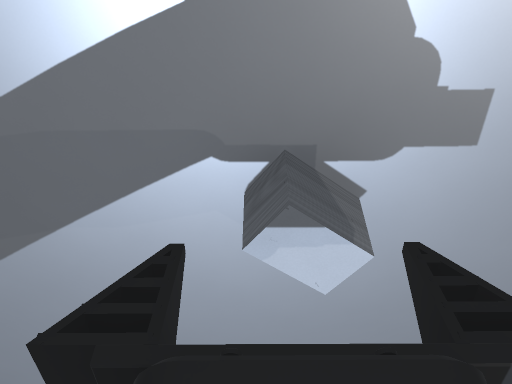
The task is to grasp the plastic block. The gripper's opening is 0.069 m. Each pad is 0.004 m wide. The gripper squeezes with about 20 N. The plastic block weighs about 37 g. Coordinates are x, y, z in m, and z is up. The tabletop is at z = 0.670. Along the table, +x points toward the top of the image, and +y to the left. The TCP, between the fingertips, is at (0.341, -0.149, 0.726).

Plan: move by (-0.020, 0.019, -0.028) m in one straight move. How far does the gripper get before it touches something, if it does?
About 0.030 m

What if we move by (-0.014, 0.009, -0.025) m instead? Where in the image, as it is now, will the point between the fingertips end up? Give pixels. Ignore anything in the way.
(264, 228)

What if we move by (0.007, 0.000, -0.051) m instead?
(287, 142)

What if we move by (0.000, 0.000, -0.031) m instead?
(289, 188)

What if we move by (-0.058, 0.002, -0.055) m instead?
(276, 253)

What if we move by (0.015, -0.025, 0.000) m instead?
(381, 210)

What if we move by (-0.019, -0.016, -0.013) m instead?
(334, 261)
